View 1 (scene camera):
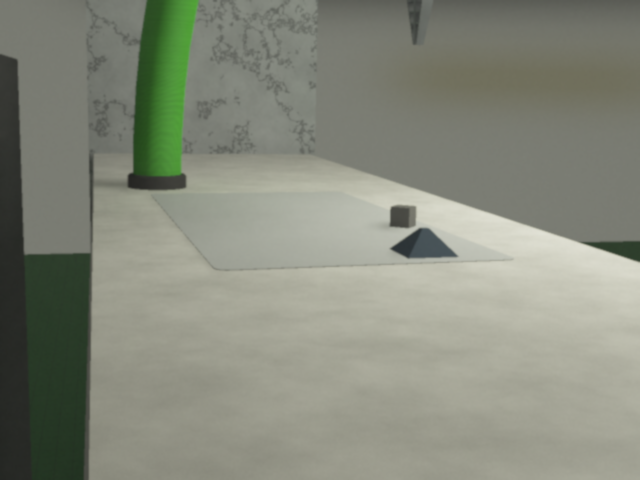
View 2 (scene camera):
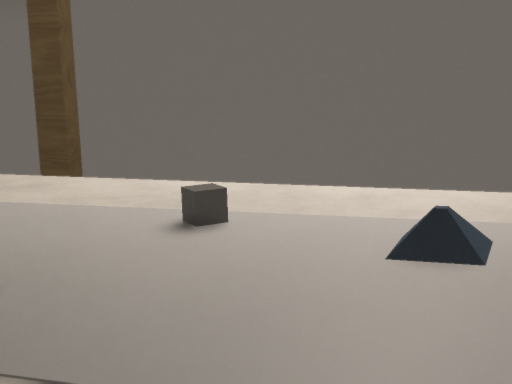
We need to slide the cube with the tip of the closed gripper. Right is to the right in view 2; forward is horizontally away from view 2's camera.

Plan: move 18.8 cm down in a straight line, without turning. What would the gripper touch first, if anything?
Nothing
